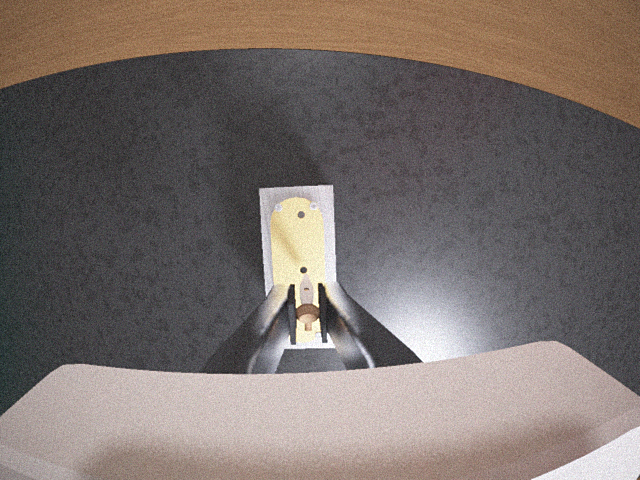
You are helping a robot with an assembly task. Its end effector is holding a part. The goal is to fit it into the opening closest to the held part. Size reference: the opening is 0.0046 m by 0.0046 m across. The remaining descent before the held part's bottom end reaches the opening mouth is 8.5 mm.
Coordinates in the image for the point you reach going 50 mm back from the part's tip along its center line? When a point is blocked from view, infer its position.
(307, 307)
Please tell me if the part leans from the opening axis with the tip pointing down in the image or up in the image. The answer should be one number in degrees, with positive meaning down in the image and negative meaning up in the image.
-1.4
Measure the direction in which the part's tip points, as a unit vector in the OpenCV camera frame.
[-0.04, -0.17, 0.98]
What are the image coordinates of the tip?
(305, 276)
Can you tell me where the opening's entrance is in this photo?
(303, 270)
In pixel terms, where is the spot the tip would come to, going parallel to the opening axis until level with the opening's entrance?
(306, 273)
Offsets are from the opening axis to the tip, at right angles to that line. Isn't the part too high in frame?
No
